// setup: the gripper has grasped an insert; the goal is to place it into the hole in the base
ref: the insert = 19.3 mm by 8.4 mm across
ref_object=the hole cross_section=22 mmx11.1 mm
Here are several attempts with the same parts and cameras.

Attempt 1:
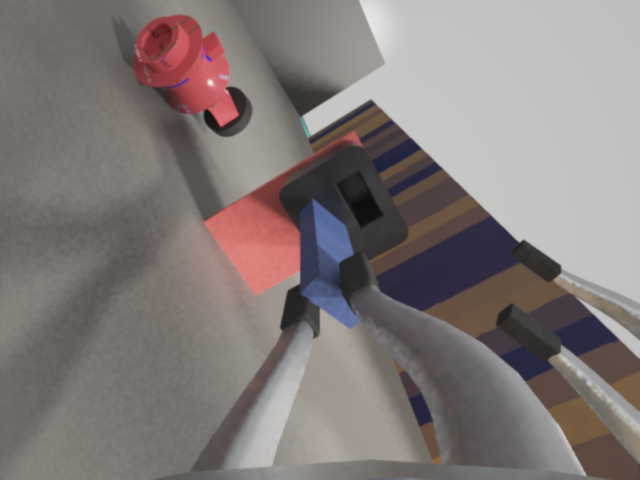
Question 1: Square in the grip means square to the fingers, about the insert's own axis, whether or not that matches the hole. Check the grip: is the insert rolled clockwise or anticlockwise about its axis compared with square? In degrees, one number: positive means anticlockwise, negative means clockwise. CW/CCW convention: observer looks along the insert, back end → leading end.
18
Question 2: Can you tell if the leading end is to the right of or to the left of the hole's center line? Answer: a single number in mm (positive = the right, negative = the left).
-16
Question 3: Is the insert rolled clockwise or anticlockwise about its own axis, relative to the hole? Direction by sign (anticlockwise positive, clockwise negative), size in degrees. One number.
18
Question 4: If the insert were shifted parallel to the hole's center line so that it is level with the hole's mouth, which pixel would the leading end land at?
(322, 218)

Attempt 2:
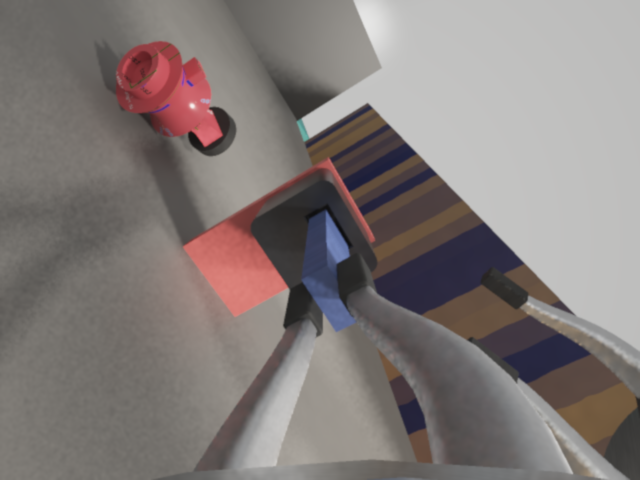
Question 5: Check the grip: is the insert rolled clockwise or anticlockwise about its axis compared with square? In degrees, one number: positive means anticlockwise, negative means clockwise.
0
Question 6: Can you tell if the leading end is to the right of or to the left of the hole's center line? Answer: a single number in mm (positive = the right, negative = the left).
0
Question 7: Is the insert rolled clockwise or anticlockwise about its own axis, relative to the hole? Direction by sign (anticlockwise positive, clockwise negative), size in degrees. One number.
0
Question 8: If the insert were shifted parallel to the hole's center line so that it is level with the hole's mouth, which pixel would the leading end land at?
(328, 232)

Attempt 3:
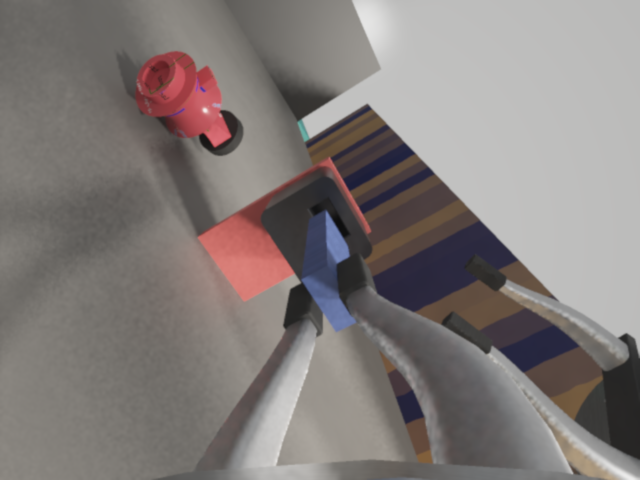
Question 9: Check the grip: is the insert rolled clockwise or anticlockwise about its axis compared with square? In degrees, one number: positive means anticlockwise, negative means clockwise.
0
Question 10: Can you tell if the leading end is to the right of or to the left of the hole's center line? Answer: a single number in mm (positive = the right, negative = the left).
-1
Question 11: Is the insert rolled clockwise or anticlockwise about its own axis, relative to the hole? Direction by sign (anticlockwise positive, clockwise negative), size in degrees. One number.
0
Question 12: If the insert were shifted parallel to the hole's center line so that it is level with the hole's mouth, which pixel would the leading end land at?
(327, 218)

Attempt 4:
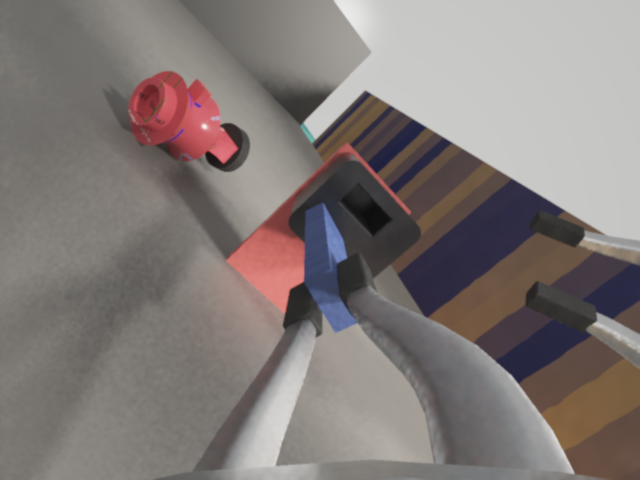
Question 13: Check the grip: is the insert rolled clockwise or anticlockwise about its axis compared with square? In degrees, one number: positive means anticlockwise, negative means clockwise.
-3
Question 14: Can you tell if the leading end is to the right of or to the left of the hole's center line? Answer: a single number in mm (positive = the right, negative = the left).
-19
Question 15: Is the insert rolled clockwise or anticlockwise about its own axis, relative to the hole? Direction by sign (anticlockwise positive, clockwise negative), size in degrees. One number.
-16
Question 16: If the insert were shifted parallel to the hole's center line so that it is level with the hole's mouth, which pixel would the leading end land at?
(324, 223)

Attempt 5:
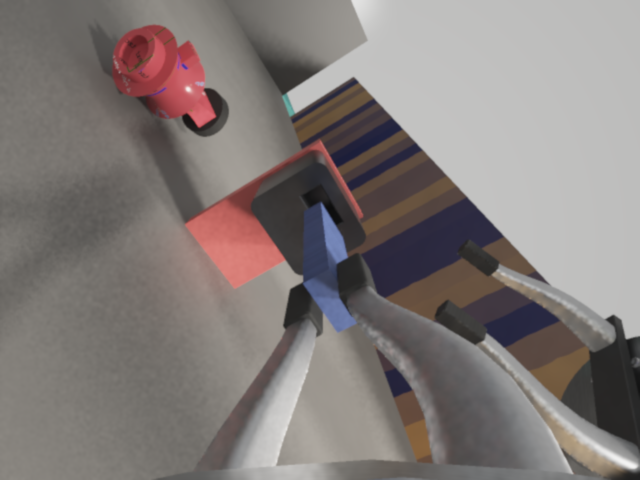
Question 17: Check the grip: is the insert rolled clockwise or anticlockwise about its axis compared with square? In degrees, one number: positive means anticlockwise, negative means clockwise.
0
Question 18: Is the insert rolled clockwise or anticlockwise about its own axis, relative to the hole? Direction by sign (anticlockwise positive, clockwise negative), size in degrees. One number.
0
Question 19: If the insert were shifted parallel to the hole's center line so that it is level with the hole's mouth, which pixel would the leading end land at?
(322, 209)

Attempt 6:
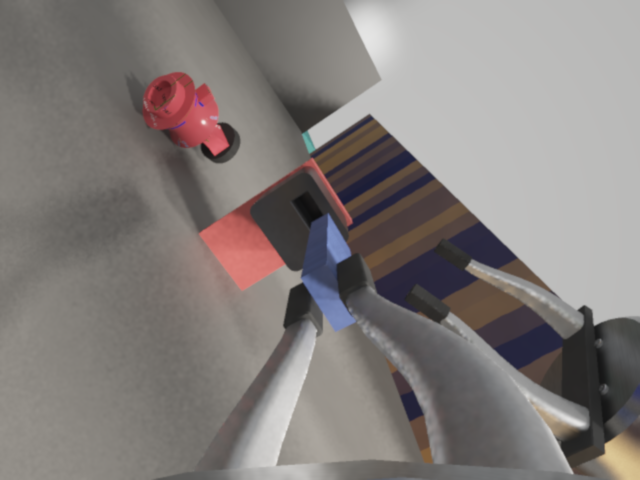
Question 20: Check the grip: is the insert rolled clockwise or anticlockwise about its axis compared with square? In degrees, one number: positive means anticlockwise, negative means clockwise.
0
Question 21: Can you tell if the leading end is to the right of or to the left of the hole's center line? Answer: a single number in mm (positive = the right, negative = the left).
12
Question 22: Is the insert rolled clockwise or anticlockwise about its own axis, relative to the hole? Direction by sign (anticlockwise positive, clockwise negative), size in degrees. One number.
-2
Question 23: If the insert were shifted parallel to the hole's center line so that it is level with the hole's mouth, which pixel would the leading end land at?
(330, 210)
